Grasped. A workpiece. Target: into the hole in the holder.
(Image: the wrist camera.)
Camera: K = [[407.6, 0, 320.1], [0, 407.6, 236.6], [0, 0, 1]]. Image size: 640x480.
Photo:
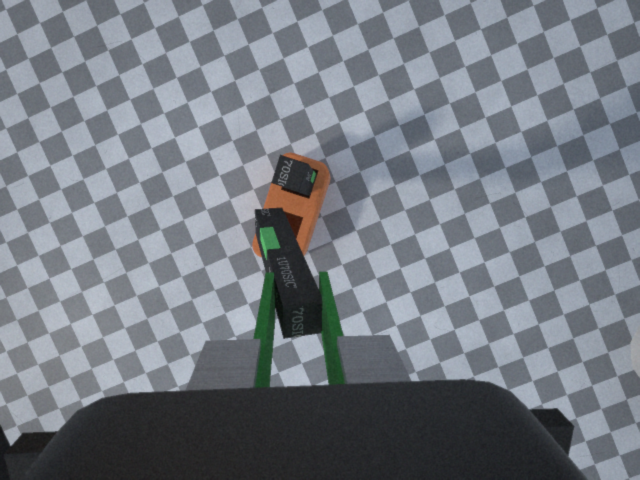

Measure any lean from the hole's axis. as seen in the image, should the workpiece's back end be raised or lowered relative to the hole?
it should be raised.
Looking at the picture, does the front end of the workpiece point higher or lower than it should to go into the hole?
higher
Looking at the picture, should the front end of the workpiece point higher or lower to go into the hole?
lower
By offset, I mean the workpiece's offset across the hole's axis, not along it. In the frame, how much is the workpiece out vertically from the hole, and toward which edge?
5 mm, toward the top edge
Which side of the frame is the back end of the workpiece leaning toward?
Right
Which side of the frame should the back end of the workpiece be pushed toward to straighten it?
Left
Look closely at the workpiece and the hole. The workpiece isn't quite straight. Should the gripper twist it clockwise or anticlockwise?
clockwise
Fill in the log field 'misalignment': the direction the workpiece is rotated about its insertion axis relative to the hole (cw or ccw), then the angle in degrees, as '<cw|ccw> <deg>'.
ccw 19
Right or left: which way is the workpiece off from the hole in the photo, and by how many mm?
Left, 4 mm
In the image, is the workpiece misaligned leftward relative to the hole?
Yes
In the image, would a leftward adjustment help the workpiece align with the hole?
No
